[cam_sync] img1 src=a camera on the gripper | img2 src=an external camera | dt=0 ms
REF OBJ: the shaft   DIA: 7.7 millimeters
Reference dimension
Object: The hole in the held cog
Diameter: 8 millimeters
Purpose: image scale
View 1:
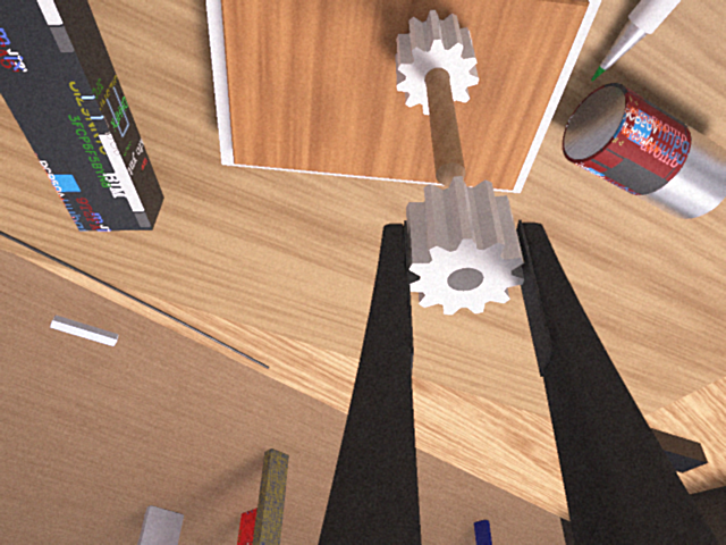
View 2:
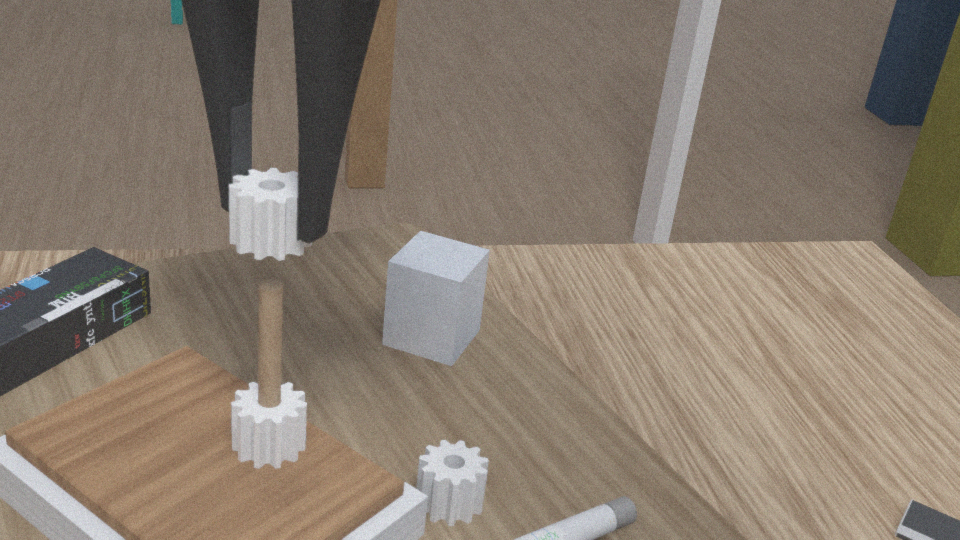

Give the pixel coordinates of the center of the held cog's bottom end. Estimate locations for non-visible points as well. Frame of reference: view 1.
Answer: (456, 217)
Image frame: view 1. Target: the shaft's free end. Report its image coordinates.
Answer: (450, 174)
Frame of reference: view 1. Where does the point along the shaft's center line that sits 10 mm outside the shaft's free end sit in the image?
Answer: (454, 200)
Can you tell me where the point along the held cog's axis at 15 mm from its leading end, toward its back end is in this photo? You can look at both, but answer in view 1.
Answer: (463, 265)
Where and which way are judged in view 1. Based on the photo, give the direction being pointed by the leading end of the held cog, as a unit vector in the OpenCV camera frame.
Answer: [0.01, -0.76, 0.65]
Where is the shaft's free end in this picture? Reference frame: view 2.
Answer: (270, 285)
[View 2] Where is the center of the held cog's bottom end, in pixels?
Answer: (271, 241)
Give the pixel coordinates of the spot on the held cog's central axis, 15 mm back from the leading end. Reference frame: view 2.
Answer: (271, 197)
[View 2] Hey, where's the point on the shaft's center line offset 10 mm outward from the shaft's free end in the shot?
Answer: (271, 257)
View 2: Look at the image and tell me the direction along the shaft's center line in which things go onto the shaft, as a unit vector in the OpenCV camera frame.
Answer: [-0.11, 0.87, 0.48]
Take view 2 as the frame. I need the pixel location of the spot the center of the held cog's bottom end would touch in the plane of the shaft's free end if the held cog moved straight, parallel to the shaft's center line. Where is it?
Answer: (270, 285)
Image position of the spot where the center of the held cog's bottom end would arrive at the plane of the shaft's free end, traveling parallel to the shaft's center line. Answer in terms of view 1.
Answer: (450, 174)
